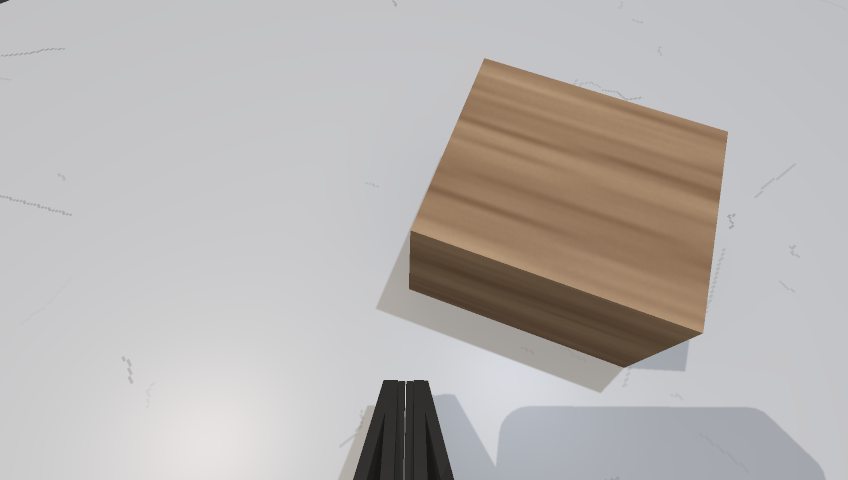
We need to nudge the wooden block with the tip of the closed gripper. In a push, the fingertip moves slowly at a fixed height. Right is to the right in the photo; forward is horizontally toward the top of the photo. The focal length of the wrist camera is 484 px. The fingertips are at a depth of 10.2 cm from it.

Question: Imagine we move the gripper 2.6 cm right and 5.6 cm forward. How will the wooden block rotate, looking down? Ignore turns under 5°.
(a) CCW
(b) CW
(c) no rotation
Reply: b

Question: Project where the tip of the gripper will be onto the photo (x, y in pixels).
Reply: [508, 180]

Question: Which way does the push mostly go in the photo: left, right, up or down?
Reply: up

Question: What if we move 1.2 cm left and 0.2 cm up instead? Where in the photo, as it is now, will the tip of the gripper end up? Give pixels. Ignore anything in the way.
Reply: [347, 402]
